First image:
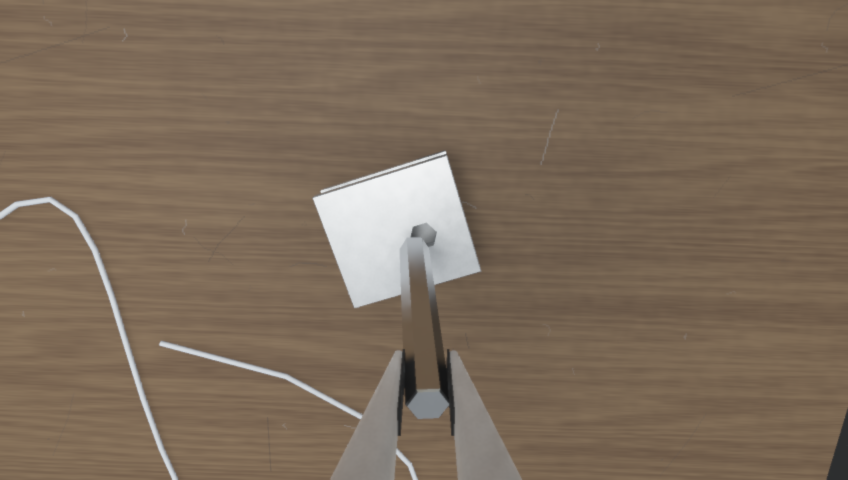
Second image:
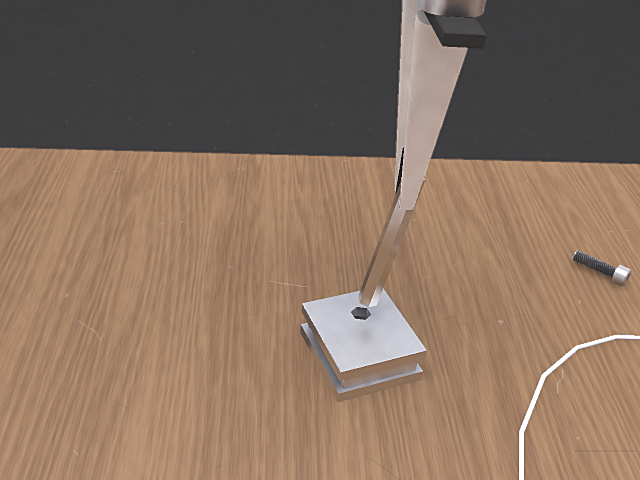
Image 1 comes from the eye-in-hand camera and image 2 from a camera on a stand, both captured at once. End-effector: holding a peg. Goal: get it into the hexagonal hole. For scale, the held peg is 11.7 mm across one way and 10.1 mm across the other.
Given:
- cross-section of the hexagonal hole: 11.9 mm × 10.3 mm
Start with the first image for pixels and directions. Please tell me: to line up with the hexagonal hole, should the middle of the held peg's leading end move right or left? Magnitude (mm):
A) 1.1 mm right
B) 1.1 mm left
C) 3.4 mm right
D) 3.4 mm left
C

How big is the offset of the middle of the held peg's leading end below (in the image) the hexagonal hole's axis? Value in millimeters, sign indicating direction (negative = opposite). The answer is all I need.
1.9

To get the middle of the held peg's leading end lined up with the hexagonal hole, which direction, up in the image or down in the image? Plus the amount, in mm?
Up, 1.9 mm

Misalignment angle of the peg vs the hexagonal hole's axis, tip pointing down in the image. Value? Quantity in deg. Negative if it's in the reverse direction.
-12.9

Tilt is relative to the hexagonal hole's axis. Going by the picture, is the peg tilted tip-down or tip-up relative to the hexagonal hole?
tip-up

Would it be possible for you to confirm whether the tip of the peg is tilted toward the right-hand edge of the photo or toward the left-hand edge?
It is tilted toward the left-hand edge.

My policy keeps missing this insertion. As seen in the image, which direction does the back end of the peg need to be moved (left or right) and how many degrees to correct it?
Left, 4.2 degrees

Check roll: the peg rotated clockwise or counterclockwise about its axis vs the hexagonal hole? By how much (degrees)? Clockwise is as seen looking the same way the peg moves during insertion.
Clockwise, 17.4°

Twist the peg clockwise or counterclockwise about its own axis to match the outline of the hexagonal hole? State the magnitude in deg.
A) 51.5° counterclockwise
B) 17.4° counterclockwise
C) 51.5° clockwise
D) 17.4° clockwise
B
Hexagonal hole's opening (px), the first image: [423, 236]
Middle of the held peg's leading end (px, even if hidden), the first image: [414, 248]
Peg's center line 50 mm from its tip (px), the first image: [421, 327]
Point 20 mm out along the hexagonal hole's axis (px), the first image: [422, 249]
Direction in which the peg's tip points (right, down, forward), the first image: [-0.06, -0.48, 0.88]
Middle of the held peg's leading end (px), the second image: [366, 301]
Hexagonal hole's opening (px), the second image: [361, 313]
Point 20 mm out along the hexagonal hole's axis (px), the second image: [364, 286]
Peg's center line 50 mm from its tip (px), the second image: [395, 226]
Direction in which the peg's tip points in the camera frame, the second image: [-0.27, 0.83, 0.50]
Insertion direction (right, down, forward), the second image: [-0.05, 0.80, 0.59]
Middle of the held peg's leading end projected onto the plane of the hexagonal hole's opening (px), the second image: [365, 317]
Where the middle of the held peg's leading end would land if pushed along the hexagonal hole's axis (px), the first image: [415, 240]

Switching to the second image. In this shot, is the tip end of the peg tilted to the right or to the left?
It's tilted to the left.

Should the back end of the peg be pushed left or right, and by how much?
Left, 11.8°

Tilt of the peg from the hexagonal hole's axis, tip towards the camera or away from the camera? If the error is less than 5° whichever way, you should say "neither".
Towards

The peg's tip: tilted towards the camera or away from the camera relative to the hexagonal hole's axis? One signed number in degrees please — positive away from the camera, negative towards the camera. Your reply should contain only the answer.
-6.8

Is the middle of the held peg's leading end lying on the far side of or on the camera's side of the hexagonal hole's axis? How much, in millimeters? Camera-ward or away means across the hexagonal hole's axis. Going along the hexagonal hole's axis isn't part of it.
Camera's side, 3.0 mm
